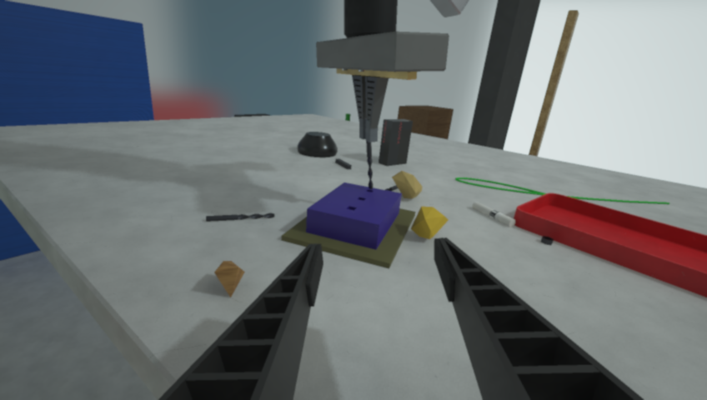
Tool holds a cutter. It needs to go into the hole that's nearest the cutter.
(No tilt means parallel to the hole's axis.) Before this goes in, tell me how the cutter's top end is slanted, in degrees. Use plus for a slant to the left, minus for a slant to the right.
+8°
